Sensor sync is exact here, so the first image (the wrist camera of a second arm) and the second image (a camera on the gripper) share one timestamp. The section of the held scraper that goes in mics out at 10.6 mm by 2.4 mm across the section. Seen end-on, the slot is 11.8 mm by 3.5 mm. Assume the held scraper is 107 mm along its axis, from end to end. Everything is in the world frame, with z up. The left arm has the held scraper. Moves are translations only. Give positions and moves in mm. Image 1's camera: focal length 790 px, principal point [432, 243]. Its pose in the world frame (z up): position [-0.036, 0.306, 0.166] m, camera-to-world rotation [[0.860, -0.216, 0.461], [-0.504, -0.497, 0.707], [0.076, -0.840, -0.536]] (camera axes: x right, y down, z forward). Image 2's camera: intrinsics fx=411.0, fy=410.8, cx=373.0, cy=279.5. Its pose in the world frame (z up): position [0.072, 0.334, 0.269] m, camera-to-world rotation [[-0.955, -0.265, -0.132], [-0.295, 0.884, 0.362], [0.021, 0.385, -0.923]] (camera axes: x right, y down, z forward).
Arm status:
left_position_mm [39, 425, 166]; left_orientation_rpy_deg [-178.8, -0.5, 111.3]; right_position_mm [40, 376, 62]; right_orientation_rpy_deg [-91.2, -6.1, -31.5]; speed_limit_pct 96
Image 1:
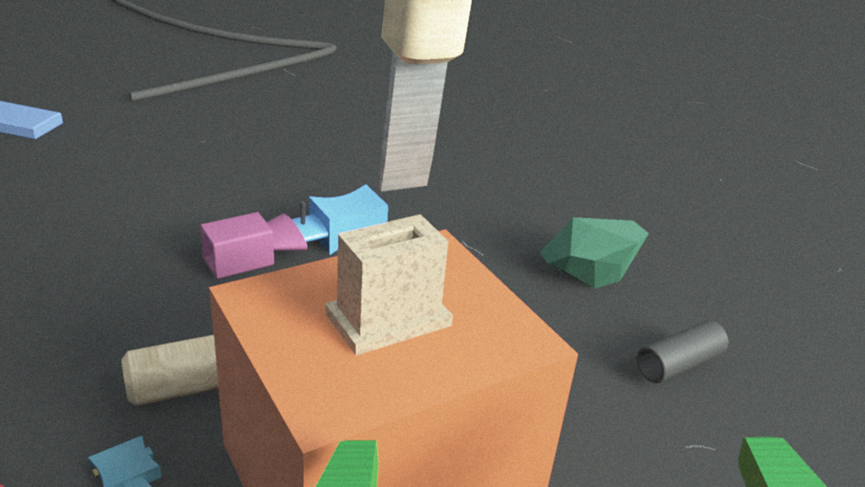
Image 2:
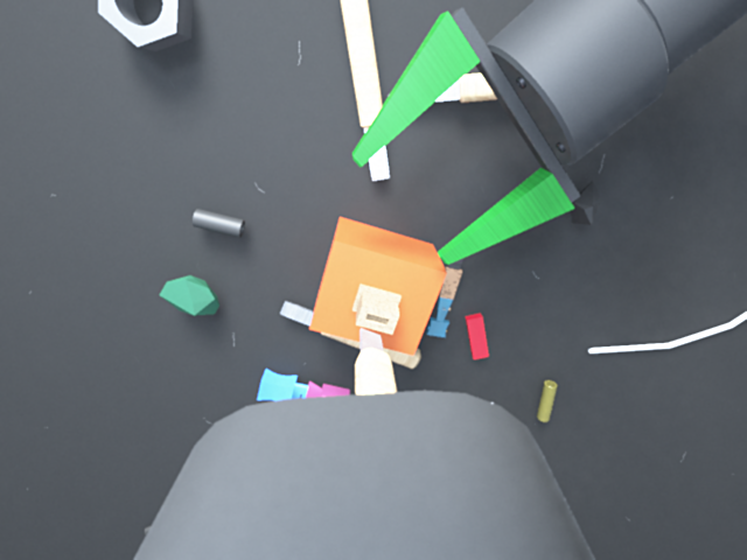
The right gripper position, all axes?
[40, 376, 62]
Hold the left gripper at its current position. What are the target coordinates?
[39, 425, 166]
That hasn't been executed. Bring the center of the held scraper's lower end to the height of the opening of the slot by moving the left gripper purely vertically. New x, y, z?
[39, 425, 156]
